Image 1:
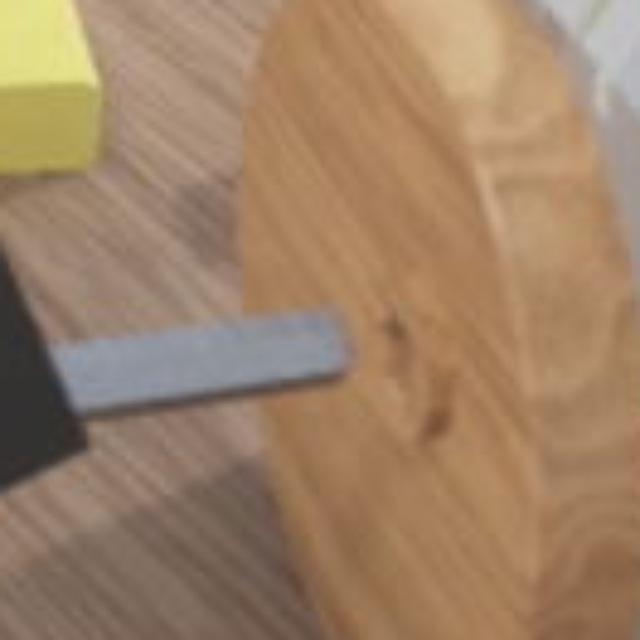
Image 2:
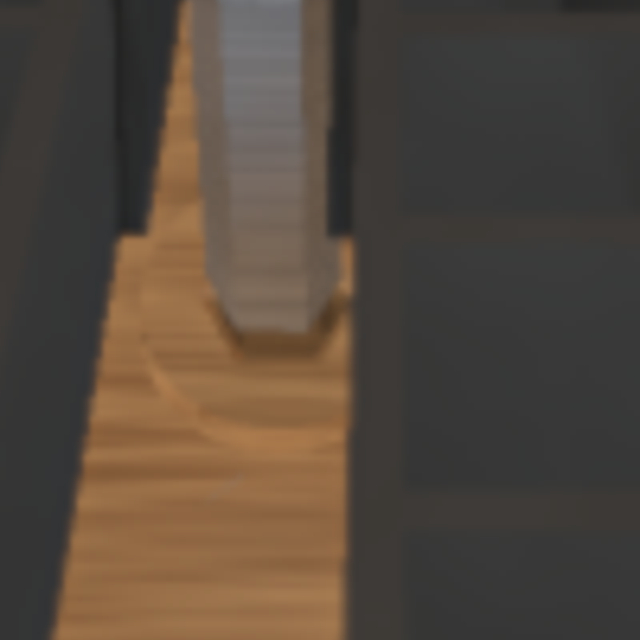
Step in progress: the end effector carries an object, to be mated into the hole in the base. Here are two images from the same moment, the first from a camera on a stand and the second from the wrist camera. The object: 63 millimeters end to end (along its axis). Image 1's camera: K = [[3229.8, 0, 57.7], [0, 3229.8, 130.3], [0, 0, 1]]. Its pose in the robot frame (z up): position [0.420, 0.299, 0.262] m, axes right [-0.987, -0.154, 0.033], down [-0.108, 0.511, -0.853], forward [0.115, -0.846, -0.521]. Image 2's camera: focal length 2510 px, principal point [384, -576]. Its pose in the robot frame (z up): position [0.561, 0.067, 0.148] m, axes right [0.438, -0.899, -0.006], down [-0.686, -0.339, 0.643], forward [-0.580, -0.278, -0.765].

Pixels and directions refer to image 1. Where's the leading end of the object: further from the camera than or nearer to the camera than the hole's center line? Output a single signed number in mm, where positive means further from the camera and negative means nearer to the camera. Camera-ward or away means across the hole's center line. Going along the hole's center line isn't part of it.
-2.0
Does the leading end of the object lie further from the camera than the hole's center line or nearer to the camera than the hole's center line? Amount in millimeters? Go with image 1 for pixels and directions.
nearer, 2.0 mm
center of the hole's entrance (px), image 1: [395, 358]
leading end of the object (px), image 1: [339, 345]
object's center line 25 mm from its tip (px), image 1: [119, 378]
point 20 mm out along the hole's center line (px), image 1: [223, 384]
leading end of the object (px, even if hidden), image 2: [274, 281]
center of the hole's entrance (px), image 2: [281, 295]
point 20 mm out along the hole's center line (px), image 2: [275, 118]
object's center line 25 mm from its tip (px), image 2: [266, 41]
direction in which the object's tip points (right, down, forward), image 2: [-0.01, 0.77, 0.64]
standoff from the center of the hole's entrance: 6.9 mm
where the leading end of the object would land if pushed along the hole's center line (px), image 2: [276, 338]
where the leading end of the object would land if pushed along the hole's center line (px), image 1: [398, 336]
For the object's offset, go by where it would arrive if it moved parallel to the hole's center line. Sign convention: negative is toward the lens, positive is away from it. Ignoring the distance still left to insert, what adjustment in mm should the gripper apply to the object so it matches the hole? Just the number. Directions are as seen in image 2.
3.0
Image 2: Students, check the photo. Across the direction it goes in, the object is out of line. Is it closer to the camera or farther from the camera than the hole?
Closer
